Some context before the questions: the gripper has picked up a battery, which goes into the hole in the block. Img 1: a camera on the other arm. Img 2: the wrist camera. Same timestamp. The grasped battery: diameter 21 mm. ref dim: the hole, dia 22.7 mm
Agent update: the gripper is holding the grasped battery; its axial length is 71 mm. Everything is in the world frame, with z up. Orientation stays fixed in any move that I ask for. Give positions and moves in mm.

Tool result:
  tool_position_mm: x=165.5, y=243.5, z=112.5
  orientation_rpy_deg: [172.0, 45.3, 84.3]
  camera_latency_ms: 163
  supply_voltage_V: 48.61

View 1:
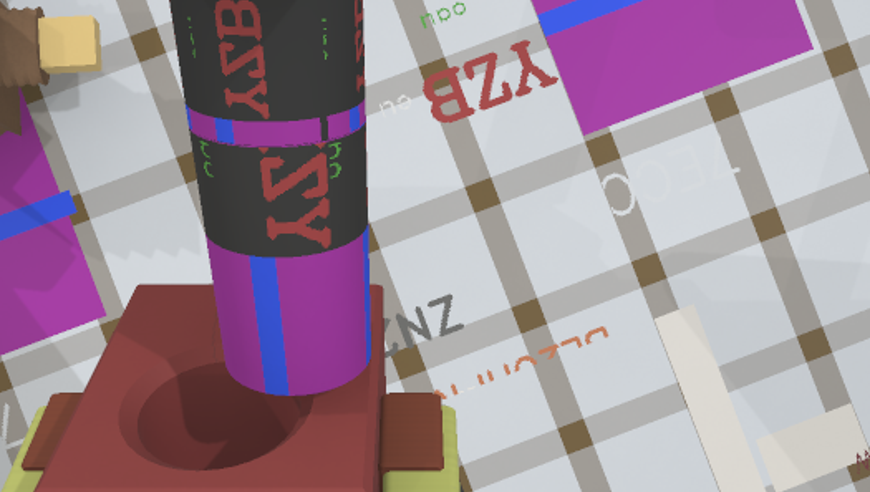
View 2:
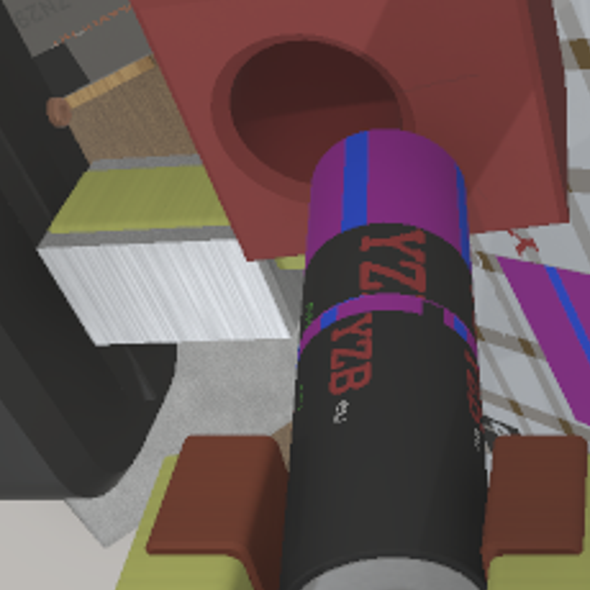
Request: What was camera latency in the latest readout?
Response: 163 ms
